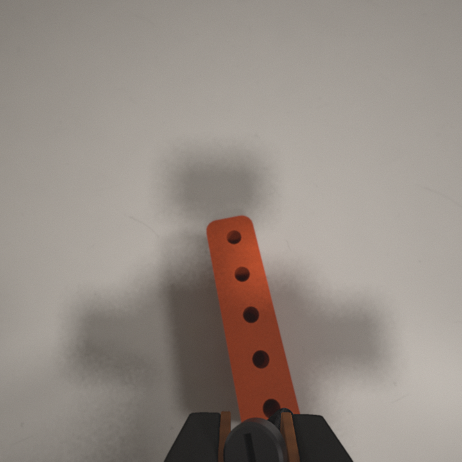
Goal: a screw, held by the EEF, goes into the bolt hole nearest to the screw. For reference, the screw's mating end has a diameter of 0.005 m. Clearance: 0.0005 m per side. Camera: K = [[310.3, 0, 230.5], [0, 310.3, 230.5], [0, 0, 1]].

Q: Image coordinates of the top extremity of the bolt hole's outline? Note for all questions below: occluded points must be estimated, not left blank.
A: [271, 398]
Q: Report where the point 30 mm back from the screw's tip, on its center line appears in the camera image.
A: [255, 453]
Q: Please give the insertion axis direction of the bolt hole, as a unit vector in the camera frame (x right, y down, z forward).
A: [0.02, 0.36, 0.93]
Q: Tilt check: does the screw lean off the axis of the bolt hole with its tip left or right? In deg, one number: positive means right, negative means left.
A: 17
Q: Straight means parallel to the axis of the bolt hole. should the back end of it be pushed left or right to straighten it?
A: right
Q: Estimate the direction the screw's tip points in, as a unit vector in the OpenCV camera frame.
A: [0.31, 0.35, 0.88]
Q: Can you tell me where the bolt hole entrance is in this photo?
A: [271, 408]
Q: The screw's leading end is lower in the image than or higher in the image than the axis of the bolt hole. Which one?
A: higher
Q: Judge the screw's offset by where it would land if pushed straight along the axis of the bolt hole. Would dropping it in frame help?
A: Yes
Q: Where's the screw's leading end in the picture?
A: [285, 418]
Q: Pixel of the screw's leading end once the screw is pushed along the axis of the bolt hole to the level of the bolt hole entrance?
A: [272, 401]
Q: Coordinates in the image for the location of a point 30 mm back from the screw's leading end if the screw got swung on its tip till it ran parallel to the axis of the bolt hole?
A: [313, 457]
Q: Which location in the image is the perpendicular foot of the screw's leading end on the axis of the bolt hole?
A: [284, 429]
